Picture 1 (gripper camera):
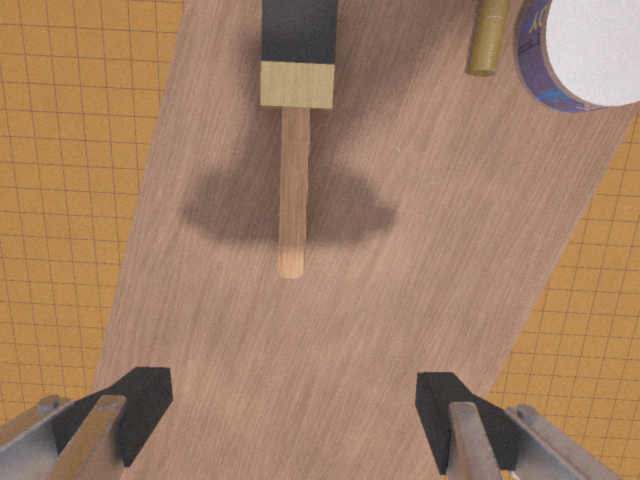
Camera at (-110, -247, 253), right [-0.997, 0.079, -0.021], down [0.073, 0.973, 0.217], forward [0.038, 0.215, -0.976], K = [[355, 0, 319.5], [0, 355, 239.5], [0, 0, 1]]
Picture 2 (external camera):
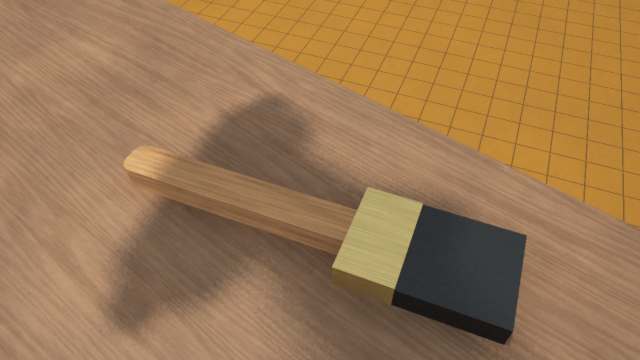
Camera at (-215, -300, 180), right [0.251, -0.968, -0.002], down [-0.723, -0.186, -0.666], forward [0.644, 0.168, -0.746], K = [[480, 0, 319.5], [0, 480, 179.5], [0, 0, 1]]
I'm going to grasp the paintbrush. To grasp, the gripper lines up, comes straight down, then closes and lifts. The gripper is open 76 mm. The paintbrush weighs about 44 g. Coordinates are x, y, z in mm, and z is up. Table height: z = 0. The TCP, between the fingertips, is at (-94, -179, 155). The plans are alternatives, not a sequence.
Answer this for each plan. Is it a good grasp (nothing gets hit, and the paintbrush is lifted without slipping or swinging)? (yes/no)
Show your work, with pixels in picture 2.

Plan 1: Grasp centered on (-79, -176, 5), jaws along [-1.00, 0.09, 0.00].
Open fingertips: (99, 228) and (186, 122)
Their height above the table: 5 mm
Way in: clear.
The fingers overlap it by 7 mm from their tips.
Width at the pads: 17 mm
Once gripped, the pads press on it head-on.
Weight: about 44 g
Center of mass: (344, 231), 104 mm horizontally from the middle of where it's gripped
The pads can hold that.
Answer: yes

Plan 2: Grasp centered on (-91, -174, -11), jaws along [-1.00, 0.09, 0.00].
Open fingertips: (94, 270) and (179, 157)
Their height above the table: -11 mm
Way in: a finger hits the table at (184, 145).
Answer: no
